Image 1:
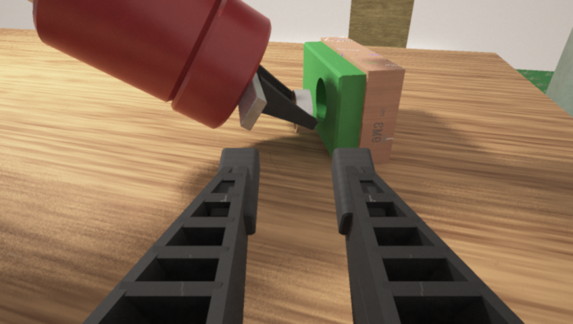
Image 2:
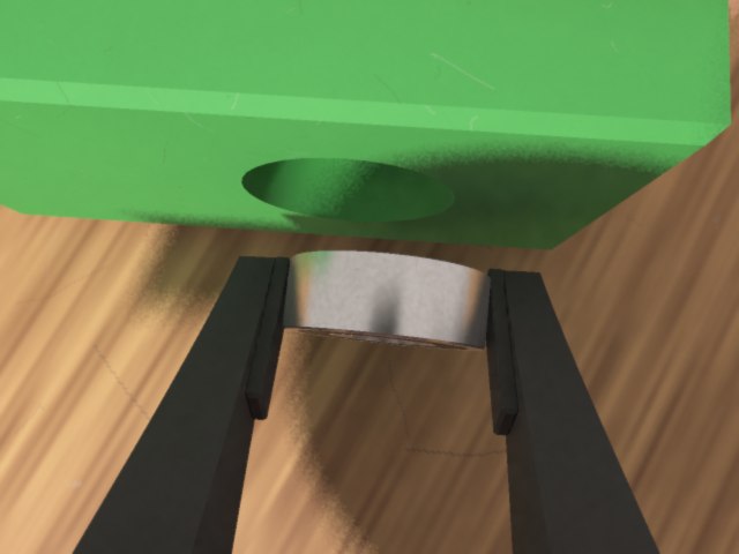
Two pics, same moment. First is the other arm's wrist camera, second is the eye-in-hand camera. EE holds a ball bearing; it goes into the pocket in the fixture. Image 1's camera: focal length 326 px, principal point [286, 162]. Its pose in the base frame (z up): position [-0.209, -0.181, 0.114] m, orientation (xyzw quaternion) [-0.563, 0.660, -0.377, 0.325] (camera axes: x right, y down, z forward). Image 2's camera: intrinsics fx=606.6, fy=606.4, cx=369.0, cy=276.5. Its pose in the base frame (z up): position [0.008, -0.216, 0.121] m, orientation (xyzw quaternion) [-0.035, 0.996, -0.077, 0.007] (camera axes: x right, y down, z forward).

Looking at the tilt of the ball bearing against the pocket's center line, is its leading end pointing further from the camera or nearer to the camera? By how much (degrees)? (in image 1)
nearer, 2°
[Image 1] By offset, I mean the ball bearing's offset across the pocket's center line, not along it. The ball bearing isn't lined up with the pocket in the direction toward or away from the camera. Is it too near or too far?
Too near
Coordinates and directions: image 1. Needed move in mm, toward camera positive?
-4.7 mm
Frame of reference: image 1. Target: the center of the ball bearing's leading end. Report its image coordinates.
[308, 110]
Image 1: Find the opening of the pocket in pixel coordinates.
[320, 99]
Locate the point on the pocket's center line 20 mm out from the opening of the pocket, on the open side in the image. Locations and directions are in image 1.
[293, 101]
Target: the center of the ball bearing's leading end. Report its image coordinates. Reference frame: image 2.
[389, 271]
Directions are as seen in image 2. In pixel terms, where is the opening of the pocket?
[348, 195]
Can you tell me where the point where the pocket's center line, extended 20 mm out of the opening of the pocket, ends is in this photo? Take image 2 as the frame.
[338, 328]
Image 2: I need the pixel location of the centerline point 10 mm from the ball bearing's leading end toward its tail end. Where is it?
[383, 335]
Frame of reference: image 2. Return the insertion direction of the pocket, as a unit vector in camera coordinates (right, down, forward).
[0.07, -0.99, 0.15]
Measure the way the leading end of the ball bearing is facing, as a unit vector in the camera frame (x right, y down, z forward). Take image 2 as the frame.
[0.11, -0.98, 0.14]
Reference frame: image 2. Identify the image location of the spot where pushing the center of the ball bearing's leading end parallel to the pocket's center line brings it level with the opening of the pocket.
[394, 207]
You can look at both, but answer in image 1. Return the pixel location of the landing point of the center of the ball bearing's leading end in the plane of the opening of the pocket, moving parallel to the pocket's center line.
[322, 109]
